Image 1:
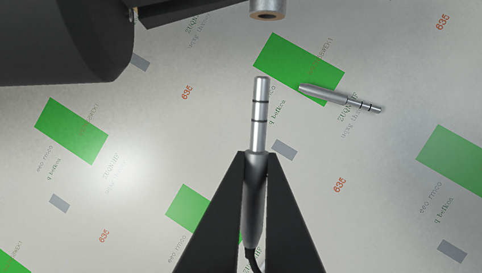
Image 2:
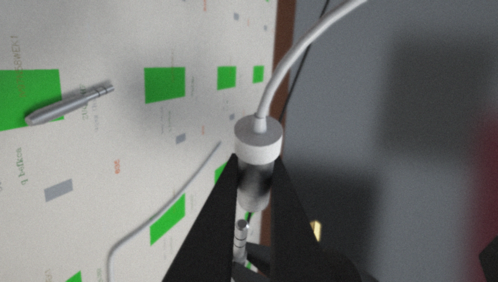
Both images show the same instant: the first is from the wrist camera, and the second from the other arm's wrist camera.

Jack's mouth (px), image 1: (267, 16)
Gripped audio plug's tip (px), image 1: (262, 76)
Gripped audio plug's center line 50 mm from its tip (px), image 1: (253, 198)
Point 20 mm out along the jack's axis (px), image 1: (263, 73)
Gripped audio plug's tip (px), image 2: (242, 223)
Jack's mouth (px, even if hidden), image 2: (253, 199)
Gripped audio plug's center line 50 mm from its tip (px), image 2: (235, 268)
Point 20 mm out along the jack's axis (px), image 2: (251, 224)
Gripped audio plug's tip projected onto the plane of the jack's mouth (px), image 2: (243, 197)
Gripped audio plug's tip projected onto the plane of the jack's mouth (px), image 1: (265, 19)

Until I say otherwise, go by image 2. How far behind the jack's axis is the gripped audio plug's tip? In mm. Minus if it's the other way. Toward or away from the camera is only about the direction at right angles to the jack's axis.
0.4

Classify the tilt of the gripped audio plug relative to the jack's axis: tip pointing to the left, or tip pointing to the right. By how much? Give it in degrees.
Right, 3°

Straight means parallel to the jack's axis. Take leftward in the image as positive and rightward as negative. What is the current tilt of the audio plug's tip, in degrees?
-3°
